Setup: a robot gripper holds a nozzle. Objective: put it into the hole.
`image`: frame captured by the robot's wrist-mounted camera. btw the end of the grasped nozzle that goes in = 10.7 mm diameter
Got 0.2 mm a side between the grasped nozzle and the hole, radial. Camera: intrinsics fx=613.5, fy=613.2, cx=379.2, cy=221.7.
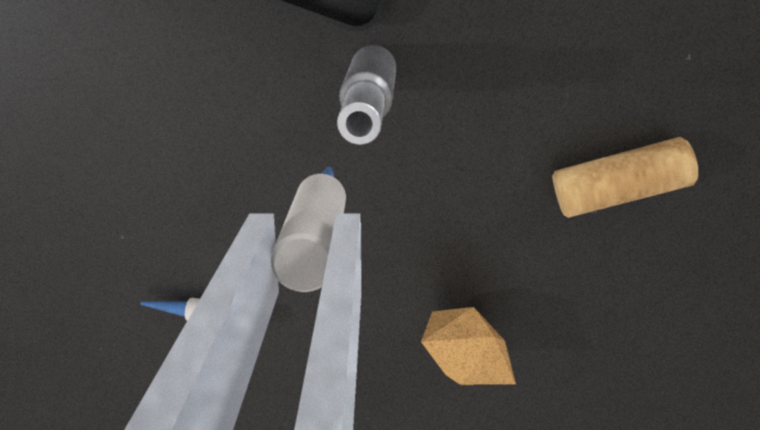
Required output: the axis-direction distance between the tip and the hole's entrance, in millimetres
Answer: 32.7 mm
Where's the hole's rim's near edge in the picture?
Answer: (362, 111)
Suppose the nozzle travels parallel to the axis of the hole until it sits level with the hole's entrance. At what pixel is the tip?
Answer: (339, 138)
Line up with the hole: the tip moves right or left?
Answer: Right
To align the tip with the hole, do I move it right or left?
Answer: Right
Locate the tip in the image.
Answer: (329, 169)
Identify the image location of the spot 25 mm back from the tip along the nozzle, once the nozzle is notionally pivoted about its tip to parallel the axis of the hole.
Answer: (319, 198)
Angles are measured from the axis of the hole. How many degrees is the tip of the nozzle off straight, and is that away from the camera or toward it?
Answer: 7°, away from the camera
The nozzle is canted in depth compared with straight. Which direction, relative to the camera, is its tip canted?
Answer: Away from the camera
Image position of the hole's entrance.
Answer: (359, 124)
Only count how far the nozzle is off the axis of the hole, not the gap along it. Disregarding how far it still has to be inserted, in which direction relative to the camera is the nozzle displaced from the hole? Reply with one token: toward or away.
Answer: away
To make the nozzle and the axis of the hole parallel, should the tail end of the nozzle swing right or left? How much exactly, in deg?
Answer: Left, 1 degree
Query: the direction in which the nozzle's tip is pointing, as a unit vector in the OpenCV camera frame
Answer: [0.00, -0.36, 0.93]
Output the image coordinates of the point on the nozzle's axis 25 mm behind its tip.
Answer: (323, 190)
